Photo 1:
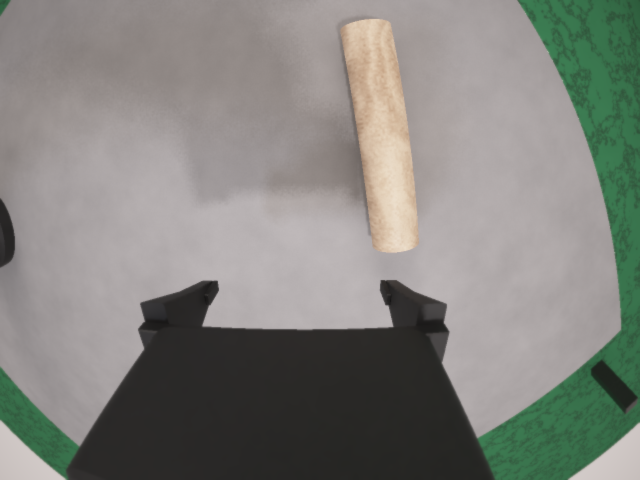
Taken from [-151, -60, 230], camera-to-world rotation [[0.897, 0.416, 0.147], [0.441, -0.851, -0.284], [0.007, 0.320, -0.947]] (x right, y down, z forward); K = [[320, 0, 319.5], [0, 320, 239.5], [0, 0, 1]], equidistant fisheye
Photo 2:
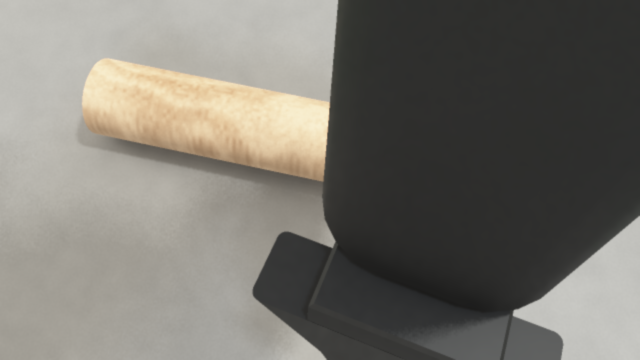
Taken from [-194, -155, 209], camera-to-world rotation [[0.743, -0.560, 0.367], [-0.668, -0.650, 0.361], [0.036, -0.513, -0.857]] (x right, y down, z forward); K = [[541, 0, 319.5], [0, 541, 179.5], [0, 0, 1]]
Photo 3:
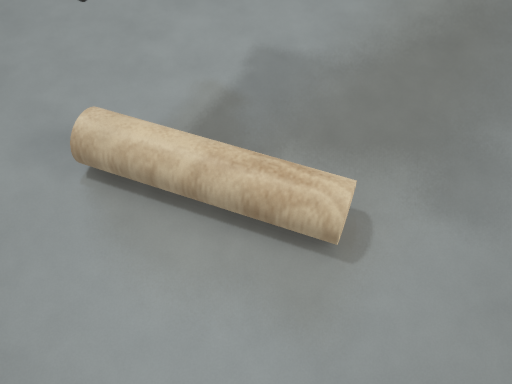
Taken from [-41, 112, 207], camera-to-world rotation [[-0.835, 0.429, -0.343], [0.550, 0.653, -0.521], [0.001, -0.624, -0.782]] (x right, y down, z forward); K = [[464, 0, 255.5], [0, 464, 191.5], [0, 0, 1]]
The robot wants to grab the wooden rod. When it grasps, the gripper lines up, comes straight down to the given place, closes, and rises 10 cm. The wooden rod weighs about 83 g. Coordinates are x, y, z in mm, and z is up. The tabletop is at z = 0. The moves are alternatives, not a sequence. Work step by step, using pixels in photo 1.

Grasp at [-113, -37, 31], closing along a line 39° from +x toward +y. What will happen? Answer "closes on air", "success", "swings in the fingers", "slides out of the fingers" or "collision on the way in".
Open fingertips: [326, 144] and [447, 121]
Their height above the table: 31 mm
Way in: clear.
The fingers overlap it by 3 mm from their tips.
They meet a corner or a slope.
That's too steep for friction to hold.
Answer: slides out of the fingers

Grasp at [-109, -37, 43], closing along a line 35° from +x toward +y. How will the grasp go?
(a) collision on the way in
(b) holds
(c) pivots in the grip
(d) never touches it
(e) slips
Open fingertips: [330, 142] and [458, 128]
Their height above the table: 43 mm
Way in: clear.
Between the pads: nothing. They close 9 mm short of it.
Answer: d

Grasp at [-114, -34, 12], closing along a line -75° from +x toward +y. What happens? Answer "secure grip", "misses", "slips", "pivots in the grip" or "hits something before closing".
Open fingertips: [371, 182] and [394, 71]
Their height above the table: 12 mm
Way in: a finger hits the wooden rod at [378, 188].
Answer: hits something before closing

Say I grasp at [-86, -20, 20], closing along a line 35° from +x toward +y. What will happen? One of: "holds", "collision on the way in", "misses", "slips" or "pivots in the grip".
Open fingertips: [373, 135] and [482, 125]
Their height above the table: 20 mm
Way in: a finger hits the wooden rod at [376, 139].
Answer: collision on the way in
